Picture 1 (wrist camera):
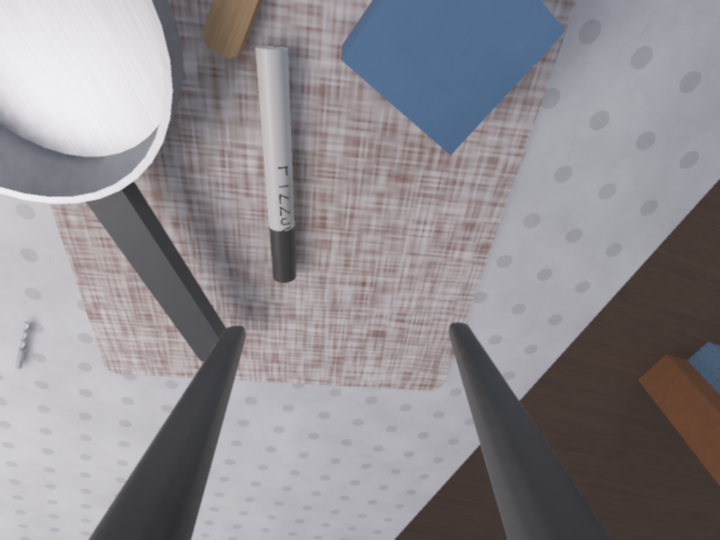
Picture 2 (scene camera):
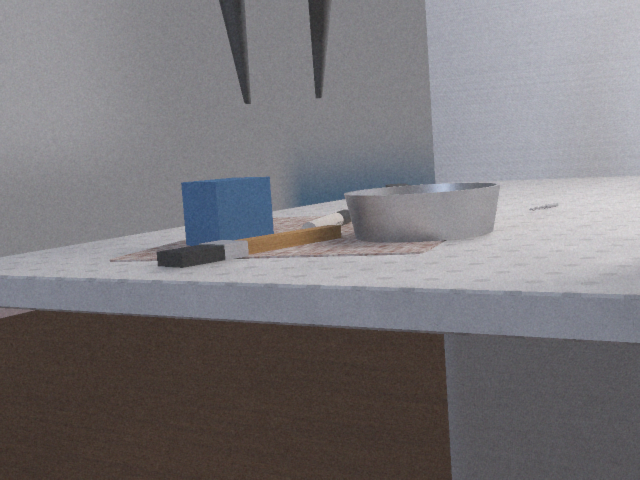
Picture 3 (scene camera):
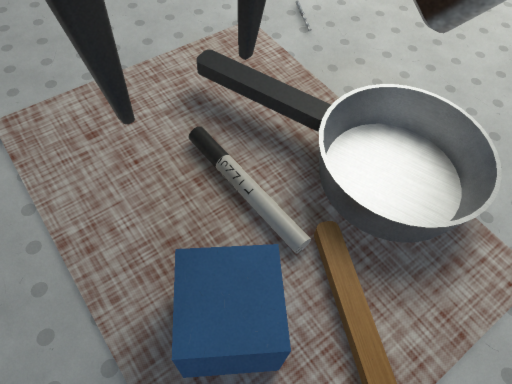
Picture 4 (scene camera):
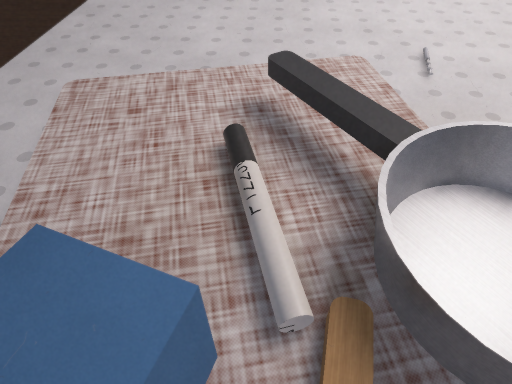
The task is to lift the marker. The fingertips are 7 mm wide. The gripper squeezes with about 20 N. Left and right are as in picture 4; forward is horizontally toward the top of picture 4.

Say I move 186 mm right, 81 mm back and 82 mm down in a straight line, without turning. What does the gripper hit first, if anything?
Nothing
